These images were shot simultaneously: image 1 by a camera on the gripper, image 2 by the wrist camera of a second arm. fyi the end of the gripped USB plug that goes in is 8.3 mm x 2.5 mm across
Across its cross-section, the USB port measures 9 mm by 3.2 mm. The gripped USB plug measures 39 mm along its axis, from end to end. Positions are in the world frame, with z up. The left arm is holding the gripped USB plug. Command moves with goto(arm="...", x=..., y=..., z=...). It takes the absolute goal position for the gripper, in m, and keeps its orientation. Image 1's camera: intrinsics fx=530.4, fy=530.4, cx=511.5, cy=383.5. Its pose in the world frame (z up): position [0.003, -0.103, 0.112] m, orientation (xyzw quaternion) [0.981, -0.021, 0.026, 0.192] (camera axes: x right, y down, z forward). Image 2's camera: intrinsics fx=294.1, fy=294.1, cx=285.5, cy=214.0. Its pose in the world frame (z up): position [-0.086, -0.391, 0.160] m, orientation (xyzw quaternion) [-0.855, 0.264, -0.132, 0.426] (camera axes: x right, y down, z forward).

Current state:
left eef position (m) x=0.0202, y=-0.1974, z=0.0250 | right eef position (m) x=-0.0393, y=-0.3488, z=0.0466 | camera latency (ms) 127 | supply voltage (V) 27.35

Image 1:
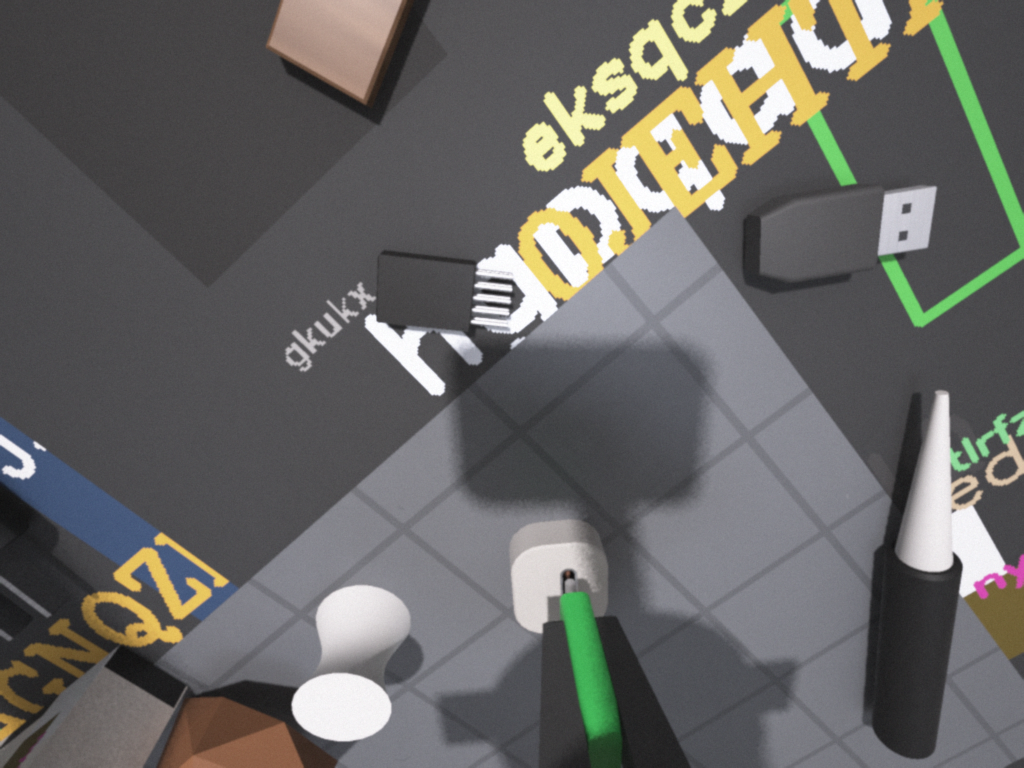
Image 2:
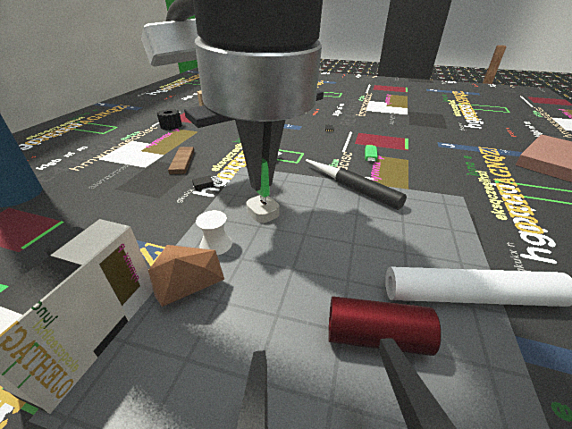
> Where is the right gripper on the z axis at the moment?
0.0466
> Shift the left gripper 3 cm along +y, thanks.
goto(arm="left", x=0.0202, y=-0.1674, z=0.0250)
